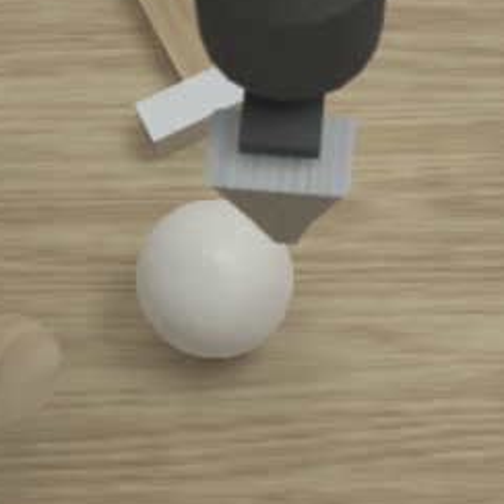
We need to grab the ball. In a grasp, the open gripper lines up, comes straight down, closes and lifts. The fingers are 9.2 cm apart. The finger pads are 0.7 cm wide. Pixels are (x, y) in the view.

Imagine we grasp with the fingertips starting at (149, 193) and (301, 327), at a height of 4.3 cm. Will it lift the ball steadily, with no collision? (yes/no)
yes
